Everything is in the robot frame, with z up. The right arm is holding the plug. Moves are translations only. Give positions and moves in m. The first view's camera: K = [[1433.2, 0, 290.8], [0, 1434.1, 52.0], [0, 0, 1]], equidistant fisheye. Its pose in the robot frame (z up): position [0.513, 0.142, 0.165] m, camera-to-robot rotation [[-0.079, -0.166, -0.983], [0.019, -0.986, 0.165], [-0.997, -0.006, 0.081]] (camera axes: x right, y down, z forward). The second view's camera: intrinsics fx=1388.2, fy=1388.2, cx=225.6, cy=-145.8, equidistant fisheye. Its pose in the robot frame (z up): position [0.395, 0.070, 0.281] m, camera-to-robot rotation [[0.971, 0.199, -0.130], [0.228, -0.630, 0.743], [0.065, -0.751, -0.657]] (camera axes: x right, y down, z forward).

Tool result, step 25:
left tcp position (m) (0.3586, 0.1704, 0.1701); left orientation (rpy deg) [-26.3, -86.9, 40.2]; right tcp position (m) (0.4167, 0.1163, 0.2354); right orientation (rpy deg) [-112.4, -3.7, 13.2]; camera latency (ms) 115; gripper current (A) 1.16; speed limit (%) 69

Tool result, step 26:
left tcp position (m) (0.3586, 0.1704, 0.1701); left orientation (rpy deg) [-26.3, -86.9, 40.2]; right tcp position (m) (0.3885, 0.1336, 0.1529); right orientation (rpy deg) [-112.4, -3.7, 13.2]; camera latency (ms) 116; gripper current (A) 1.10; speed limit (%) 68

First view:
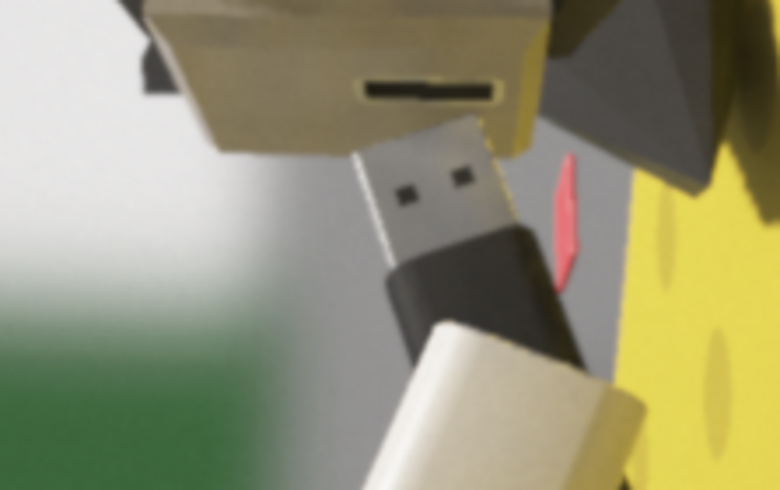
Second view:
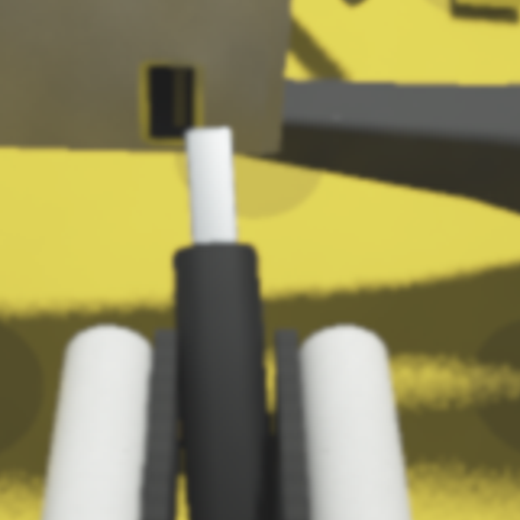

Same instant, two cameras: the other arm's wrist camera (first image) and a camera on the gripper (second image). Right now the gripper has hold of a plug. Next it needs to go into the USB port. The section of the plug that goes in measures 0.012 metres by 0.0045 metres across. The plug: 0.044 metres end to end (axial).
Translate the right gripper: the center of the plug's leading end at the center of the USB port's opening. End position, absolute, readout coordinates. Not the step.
(0.3832, 0.1390, 0.1517)
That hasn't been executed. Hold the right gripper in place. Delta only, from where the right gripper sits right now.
(0.0000, 0.0000, 0.0000)
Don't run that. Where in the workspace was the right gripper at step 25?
(0.4167, 0.1163, 0.2354)
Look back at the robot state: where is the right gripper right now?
(0.3885, 0.1336, 0.1529)
